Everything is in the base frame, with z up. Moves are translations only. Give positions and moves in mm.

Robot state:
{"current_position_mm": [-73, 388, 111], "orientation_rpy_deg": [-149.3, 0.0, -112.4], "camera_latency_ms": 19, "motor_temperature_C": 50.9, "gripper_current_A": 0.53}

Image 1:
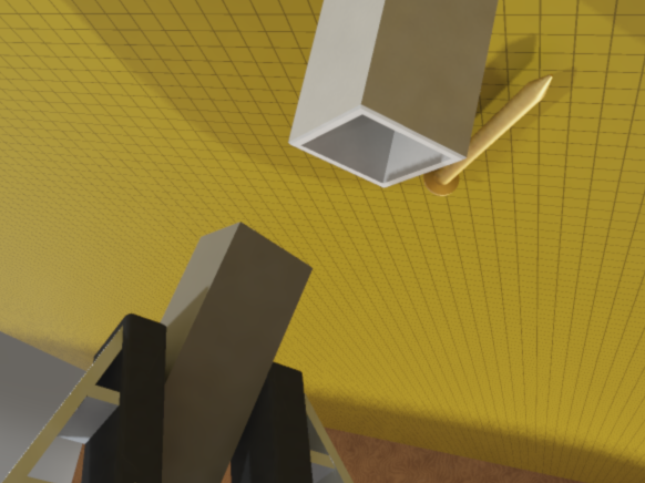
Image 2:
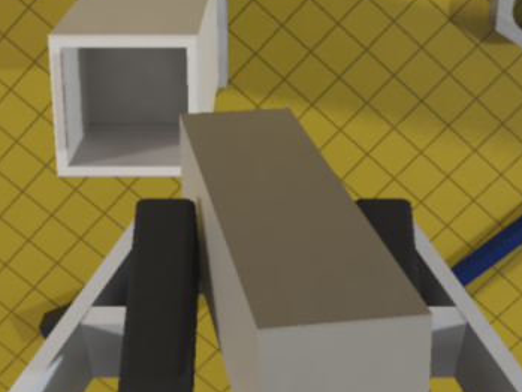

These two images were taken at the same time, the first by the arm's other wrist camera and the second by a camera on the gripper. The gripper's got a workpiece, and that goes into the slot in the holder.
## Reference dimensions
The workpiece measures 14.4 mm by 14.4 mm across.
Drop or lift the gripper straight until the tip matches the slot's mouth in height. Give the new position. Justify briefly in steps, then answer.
Now at [-73, 388, 111]
Move by [0, 0, -25]
x: -73 + 0 = -73
y: 388 + 0 = 388
z: 111 - 25 = 86
So: [-73, 388, 86]
